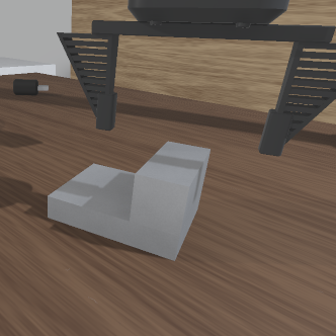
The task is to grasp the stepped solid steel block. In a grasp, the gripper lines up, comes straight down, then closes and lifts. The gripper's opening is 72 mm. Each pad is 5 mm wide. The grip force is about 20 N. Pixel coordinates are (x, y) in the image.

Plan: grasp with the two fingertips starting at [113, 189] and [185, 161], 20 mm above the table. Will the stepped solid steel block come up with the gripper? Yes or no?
No
